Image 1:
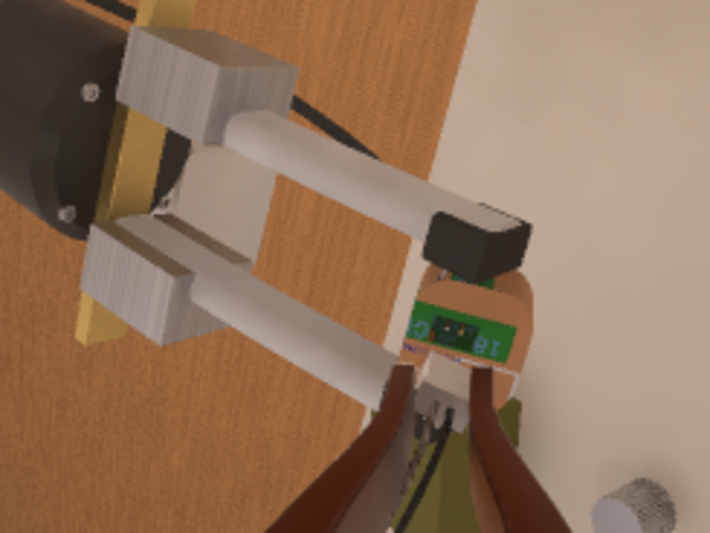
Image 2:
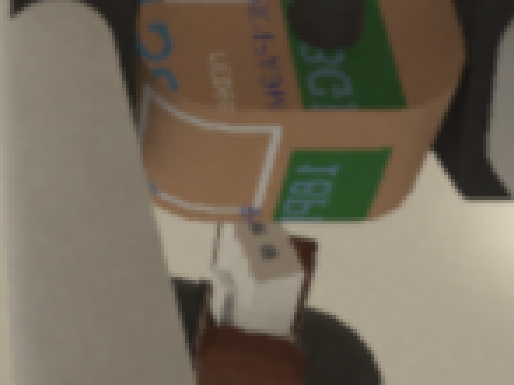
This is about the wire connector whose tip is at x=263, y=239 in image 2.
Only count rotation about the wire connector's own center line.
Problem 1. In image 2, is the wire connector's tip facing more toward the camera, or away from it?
Toward
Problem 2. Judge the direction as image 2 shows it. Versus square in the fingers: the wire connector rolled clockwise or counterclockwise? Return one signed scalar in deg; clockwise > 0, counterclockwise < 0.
-28
